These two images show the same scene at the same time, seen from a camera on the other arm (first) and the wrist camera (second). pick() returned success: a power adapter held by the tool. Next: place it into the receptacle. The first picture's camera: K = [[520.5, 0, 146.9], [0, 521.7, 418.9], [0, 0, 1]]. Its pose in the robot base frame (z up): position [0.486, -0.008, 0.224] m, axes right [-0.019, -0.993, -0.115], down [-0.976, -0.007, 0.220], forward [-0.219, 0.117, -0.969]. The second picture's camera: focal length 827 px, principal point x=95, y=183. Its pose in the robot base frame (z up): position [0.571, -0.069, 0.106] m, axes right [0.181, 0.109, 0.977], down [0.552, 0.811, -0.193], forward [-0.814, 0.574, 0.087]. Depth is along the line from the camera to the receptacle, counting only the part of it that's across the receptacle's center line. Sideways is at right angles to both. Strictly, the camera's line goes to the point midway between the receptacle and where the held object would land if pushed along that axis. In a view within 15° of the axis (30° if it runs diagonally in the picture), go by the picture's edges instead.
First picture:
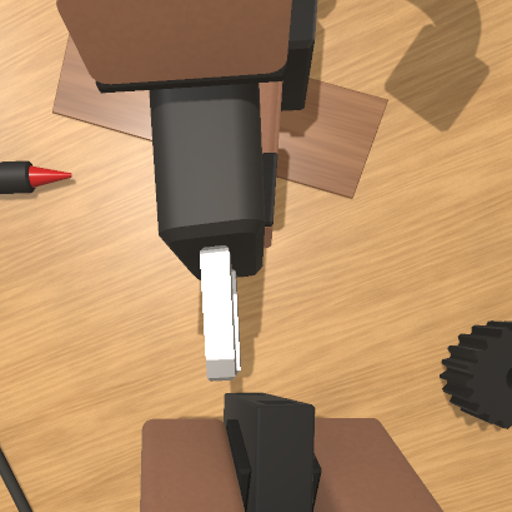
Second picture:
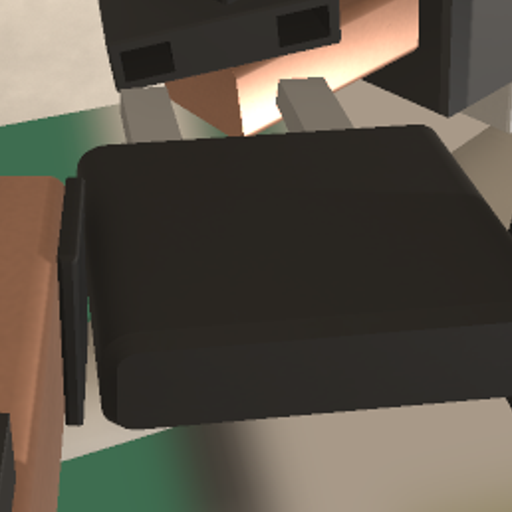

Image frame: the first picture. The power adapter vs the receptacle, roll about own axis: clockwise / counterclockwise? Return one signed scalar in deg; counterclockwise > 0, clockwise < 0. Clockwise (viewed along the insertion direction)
-11
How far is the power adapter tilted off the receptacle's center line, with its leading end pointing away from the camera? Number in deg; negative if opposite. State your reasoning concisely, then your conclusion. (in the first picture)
If it were straight, the power adapter would be seen about 89° from end-on
It's seen about 87° from end-on
Its tail end leans 89 - 87 = 2° closer to the camera, so its leading end points farther from the camera
Final answer: 2
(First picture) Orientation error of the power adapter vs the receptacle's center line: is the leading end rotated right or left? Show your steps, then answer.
Leading end at x=226, y=376
30 mm back along its center line: x=217, y=190
If it were straight, that would be at x=228, y=191
The difference has a component of 11.6 px left
At about 6.21 px/mm, that's 11.6 / 6.21 = 1.9 mm
Its tail end leans asin(1.9 / 30) = 4° that way, so its leading end points right
Final answer: Right
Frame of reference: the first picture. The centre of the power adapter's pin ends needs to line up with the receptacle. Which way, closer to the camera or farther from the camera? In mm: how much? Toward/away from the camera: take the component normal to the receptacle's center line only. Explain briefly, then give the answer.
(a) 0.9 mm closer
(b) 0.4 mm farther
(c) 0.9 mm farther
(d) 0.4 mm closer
The first picture: leading end at x=226, y=376, receptacle at x=261, y=397
The second picture: leading end at x=220, y=93, receptacle at x=225, y=44
Let g be the gap along the axis, d the offset away from the first picture's camera, and s the offset to the right in the first picture
s ≈ -5.7 mm
In the first picture it looks 3.6 mm out along the axis: 1.0 g + 0.06 d = 3.6
In the second picture it looks -3.2 mm across the axis (right is positive): -0.91 d + 0.41 s = -3.2
Solving: g = 3.5 mm, d = 0.9 mm
Final answer: a
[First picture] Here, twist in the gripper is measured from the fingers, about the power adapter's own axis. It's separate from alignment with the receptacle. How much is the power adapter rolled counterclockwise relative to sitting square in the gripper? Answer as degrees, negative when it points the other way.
0
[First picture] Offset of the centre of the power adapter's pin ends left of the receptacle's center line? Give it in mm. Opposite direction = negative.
5.7
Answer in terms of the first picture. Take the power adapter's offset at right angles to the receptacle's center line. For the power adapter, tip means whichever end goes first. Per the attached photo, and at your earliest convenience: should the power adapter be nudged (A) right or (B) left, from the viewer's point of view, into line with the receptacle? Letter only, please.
A
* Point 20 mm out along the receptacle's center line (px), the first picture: x=263, y=274
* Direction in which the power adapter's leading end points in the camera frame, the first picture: [0.07, 0.99, 0.12]
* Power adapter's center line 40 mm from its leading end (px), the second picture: x=304, y=301
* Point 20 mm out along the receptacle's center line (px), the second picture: x=257, y=116
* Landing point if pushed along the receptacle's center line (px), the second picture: x=216, y=81
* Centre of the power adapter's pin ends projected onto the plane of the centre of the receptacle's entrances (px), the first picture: x=226, y=397
